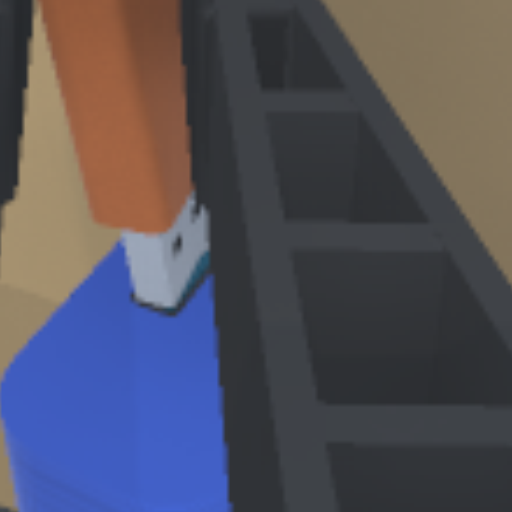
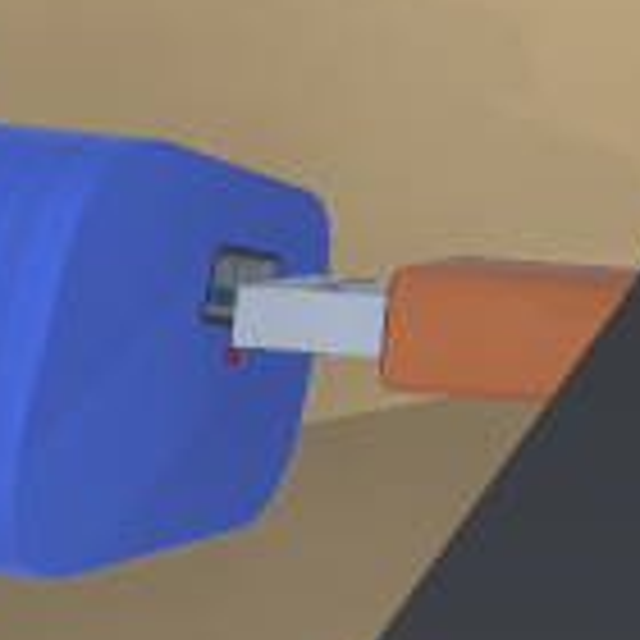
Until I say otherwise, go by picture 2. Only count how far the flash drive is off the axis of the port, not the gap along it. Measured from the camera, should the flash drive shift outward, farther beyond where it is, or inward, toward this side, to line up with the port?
Outward
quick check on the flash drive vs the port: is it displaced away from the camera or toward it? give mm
toward the camera, 3 mm
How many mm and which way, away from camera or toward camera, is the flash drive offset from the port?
3 mm toward the camera.
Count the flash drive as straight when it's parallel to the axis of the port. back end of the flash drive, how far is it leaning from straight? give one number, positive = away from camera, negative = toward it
-5°
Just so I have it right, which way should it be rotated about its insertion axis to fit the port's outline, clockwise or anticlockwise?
Clockwise
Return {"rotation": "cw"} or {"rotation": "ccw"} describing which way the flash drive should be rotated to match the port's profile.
{"rotation": "cw"}
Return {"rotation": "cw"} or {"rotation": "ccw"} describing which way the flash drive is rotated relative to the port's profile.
{"rotation": "ccw"}
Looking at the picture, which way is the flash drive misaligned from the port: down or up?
Down
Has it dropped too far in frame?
Yes
